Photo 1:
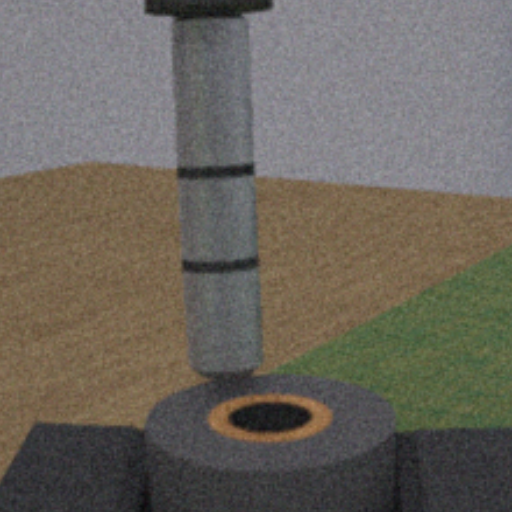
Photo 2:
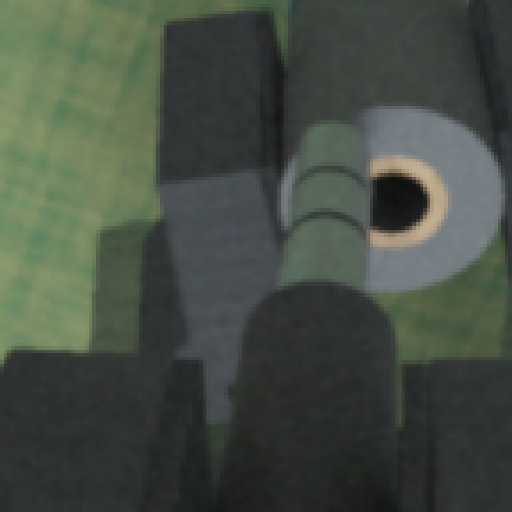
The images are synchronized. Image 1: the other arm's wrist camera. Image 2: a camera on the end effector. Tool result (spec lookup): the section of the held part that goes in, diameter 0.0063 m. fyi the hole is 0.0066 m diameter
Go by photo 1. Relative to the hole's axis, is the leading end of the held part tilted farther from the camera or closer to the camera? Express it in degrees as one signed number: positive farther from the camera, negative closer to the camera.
-5

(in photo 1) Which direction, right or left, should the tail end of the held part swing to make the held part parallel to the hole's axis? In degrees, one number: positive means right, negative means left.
1

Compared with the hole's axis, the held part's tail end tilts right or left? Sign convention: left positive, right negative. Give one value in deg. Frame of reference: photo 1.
1

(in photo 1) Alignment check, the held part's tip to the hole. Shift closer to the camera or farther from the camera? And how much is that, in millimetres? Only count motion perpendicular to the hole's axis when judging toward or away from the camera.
Closer, 7 mm

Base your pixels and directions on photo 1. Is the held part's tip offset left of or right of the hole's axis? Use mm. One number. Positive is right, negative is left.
-3

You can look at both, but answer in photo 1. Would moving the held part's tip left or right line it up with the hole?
Right

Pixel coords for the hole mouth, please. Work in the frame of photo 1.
x=270, y=417

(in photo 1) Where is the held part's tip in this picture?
x=226, y=373

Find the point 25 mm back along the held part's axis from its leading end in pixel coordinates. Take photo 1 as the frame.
x=211, y=71

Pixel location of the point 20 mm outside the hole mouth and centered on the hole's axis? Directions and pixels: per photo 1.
x=263, y=160

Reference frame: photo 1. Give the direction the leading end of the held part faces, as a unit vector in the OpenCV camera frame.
[0.04, 1.00, 0.05]

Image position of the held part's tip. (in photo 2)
x=334, y=150

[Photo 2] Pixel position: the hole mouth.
x=392, y=202

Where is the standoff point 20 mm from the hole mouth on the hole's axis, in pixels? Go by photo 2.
x=403, y=344

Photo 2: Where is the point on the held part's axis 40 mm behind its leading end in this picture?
x=312, y=433

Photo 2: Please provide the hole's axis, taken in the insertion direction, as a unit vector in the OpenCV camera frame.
[-0.03, -0.39, 0.92]

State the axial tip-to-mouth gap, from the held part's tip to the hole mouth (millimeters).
1 mm

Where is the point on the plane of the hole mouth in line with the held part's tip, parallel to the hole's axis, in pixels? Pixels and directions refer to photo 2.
x=334, y=143

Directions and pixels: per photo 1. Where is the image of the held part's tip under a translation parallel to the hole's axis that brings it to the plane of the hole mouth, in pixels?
x=227, y=386
